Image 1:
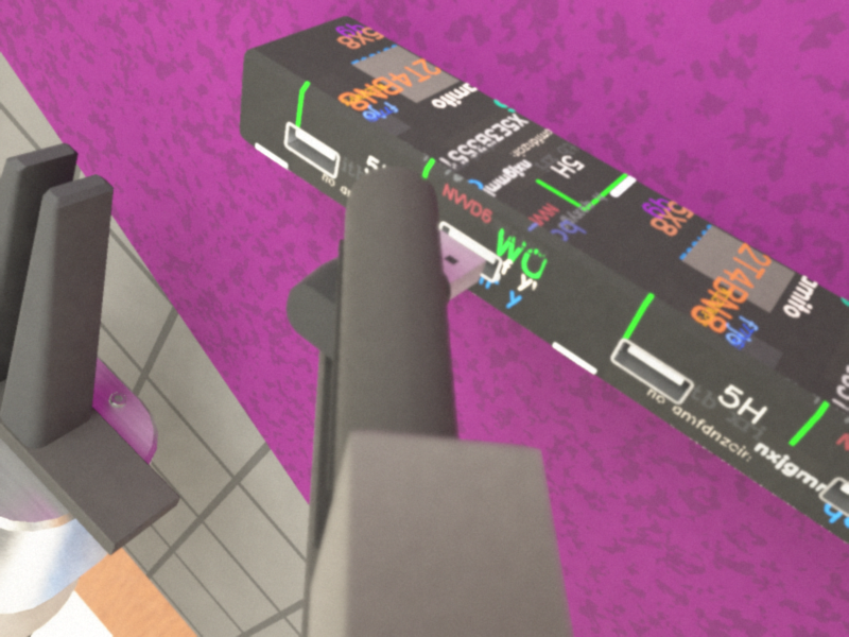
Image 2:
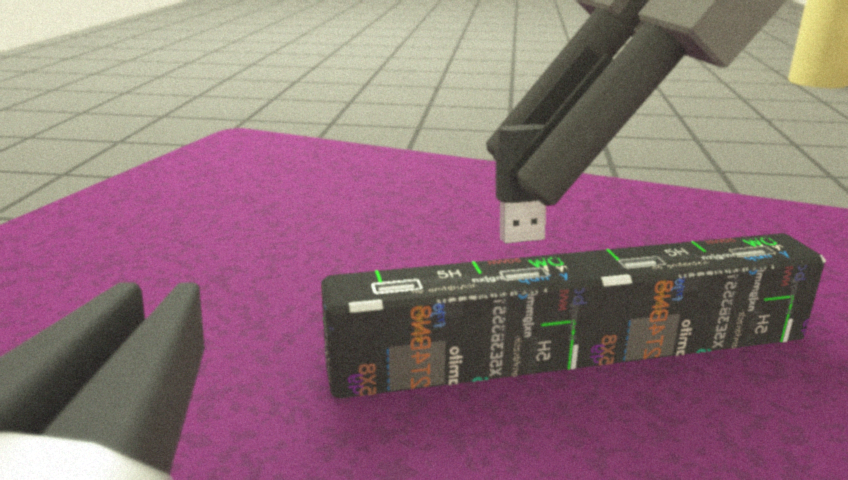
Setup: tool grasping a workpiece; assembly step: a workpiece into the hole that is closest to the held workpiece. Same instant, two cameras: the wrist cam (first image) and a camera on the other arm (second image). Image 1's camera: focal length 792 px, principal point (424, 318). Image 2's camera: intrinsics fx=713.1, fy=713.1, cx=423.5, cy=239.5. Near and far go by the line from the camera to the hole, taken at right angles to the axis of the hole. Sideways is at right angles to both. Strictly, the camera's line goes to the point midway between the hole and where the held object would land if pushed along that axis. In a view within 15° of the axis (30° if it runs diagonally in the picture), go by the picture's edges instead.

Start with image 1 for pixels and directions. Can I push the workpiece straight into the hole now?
No. Swing the workpiece's rear end 4 degrees down in the image and 7 degrees farther from the camera, pivoting on its tip. Move the workpiece 1.6 mm down in the image and 5.2 mm farther from the camera. Then guide it straight in.
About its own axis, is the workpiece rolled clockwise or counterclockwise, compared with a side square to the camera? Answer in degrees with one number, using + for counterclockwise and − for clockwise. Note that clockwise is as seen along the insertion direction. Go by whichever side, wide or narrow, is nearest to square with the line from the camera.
32
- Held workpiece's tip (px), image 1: (452, 251)
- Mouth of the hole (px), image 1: (467, 251)
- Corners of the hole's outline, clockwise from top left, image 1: (442, 223), (500, 260), (492, 280), (436, 244)
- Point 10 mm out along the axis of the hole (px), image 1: (434, 277)
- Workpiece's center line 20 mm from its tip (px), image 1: (378, 294)
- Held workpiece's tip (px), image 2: (522, 239)
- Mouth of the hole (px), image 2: (523, 274)
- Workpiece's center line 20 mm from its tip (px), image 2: (523, 170)
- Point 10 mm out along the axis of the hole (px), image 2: (526, 241)
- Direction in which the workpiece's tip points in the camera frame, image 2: [0.03, 0.95, 0.30]
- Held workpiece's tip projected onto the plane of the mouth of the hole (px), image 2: (520, 265)
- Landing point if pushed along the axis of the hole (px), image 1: (480, 230)
